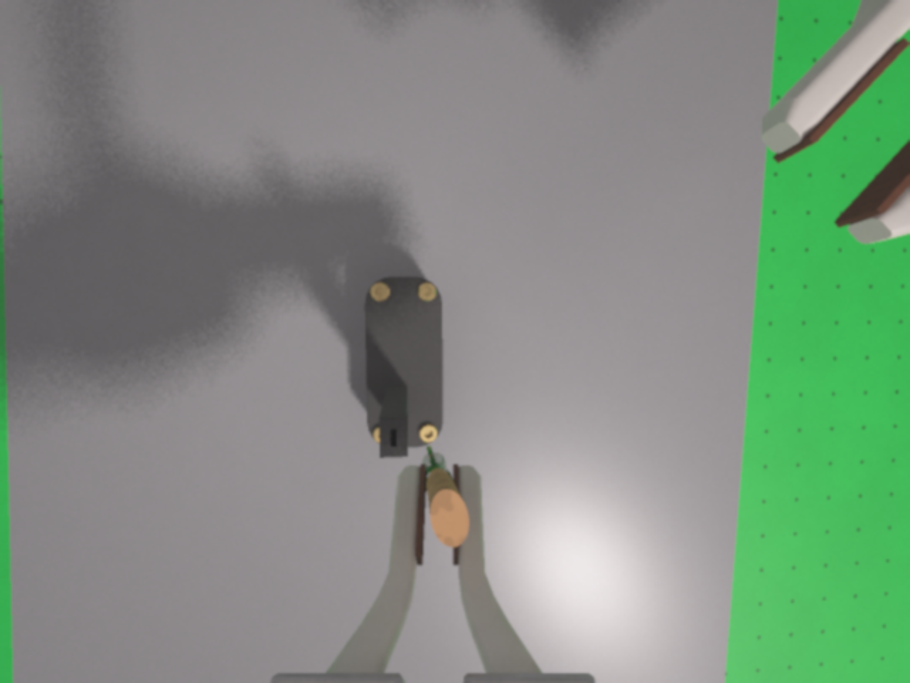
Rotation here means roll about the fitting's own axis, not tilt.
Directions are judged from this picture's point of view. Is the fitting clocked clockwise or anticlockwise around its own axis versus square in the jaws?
anticlockwise

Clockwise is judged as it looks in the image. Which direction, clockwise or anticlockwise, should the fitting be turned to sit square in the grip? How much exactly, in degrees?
clockwise, 13 deg

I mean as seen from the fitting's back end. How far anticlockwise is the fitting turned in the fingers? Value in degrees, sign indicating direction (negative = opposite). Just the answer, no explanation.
13
